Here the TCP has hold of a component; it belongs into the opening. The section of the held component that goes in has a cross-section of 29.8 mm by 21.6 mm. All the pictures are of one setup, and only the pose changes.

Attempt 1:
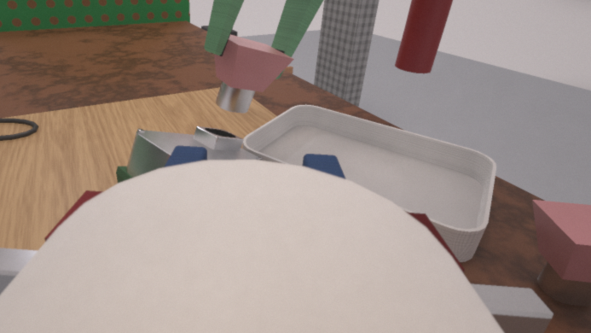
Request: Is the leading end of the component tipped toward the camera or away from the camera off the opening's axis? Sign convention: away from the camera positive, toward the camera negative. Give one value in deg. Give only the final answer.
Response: 12

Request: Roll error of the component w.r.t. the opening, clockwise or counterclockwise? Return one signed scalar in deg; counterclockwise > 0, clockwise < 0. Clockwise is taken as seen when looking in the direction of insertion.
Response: -9
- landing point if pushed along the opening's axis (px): (222, 134)
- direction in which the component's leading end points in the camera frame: [-0.33, 0.88, 0.35]

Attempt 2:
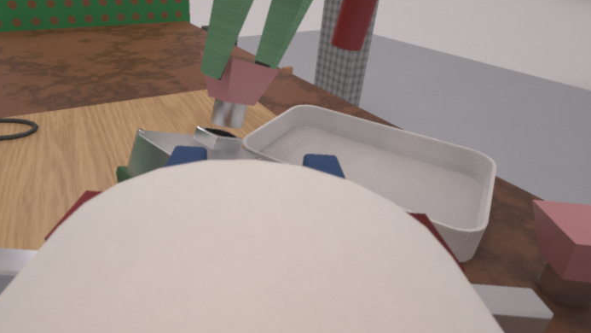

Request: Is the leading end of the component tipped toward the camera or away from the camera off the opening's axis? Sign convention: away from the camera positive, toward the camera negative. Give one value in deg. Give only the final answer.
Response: 1

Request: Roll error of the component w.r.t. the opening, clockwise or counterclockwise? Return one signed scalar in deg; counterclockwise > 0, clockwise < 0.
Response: -2
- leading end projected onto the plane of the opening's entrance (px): (223, 134)
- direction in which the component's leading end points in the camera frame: [-0.23, 0.96, 0.16]

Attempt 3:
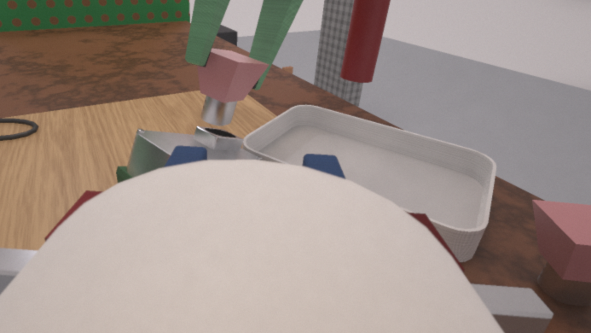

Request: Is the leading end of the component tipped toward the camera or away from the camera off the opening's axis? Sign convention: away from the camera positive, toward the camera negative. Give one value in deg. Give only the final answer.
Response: 8

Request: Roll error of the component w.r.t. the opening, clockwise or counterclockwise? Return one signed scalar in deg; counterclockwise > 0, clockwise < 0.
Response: 17
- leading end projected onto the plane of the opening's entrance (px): (211, 132)
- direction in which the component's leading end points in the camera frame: [-0.29, 0.91, 0.28]

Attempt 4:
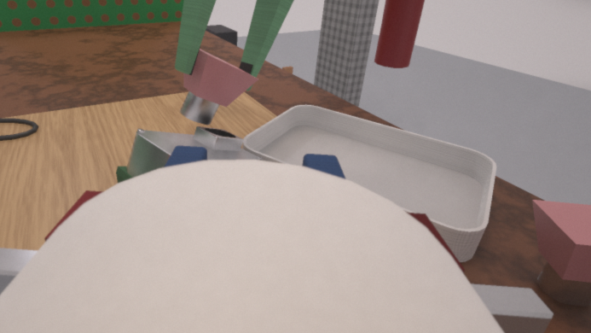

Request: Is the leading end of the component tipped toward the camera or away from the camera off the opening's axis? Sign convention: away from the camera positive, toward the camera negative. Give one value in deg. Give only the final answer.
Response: 2

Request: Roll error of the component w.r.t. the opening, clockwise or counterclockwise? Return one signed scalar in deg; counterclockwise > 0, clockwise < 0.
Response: -8
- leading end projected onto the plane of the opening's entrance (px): (193, 123)
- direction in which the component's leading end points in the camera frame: [-0.45, 0.87, 0.17]

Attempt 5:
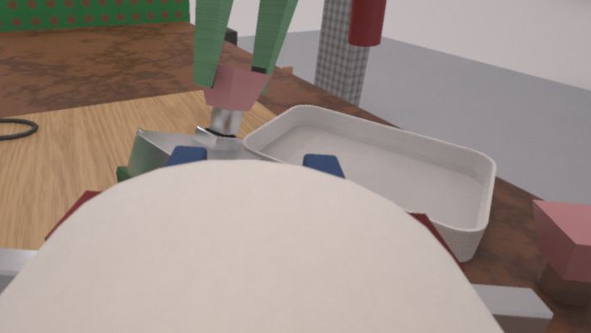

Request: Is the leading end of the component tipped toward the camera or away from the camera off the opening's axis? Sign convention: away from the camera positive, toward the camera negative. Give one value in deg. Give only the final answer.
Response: 0

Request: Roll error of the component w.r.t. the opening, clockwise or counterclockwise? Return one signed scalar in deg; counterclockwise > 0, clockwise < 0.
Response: 8
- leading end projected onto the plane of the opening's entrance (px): (223, 133)
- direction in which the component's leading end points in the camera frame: [-0.20, 0.97, 0.16]

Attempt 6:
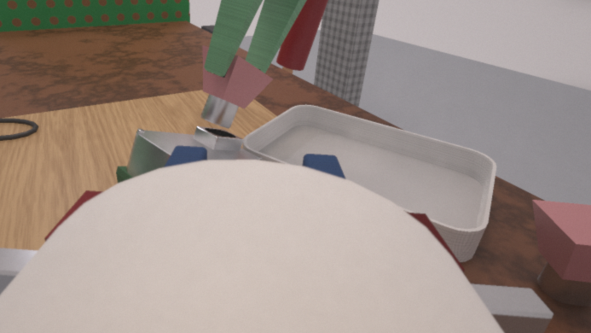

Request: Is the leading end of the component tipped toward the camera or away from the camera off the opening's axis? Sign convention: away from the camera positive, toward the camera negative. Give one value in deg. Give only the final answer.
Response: -6

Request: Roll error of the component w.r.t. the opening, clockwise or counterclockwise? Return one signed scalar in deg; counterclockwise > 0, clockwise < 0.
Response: 5
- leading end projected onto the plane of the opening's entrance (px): (212, 130)
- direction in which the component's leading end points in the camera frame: [-0.38, 0.92, 0.04]

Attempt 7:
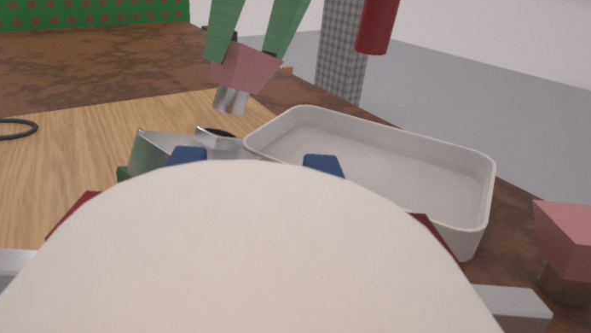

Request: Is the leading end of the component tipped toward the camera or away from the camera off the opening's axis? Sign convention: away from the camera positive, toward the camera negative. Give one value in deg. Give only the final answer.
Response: 0

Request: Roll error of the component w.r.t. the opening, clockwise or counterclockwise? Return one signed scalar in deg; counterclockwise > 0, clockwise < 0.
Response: 0
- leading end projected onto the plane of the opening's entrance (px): (220, 132)
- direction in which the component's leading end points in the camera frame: [-0.31, 0.94, 0.15]

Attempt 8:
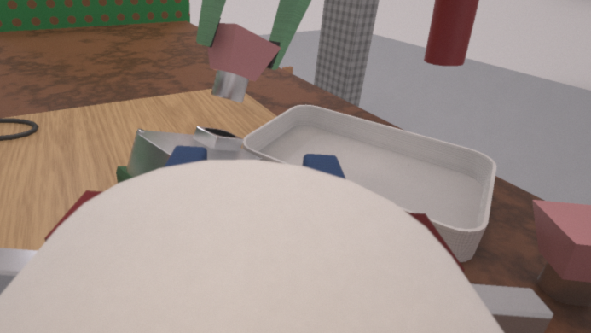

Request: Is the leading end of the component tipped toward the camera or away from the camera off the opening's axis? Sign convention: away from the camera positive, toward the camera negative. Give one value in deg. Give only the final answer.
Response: -6

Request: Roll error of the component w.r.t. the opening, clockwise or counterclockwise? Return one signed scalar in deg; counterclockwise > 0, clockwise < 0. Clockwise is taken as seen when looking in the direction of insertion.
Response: -3
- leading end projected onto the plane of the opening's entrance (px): (216, 131)
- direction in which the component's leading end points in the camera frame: [-0.26, 0.96, 0.06]
